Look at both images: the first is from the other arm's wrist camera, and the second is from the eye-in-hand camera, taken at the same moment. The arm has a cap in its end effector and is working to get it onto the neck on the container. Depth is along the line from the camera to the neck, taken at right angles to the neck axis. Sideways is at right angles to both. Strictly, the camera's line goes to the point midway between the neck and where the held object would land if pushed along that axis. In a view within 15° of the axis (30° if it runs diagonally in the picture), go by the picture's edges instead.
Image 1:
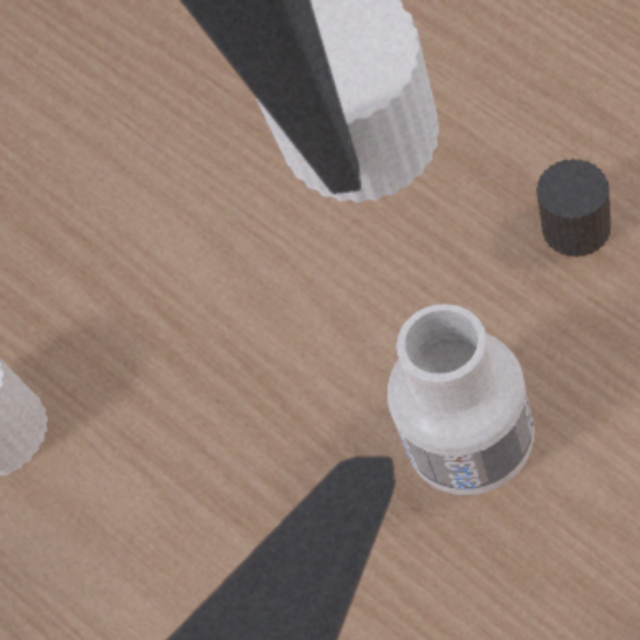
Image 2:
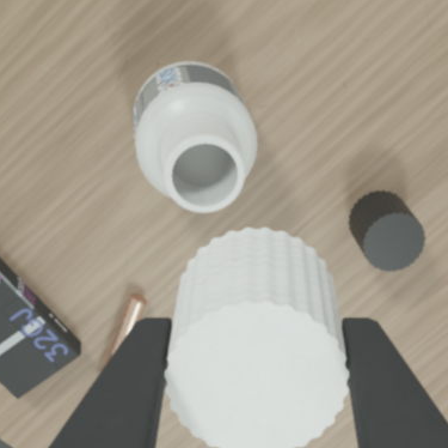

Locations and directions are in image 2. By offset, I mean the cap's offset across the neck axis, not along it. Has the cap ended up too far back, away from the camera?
No
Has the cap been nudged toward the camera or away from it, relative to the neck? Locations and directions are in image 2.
Toward it
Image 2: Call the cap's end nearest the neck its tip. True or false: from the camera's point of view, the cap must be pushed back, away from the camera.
True
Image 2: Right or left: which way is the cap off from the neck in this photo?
It's off to the right.
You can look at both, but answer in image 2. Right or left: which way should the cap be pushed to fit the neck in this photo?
It should be pushed to the left.
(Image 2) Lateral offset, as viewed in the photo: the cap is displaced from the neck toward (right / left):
Right
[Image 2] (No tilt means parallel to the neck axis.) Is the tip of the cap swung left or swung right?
It's swung right.
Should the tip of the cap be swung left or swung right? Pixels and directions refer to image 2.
It should be swung left.
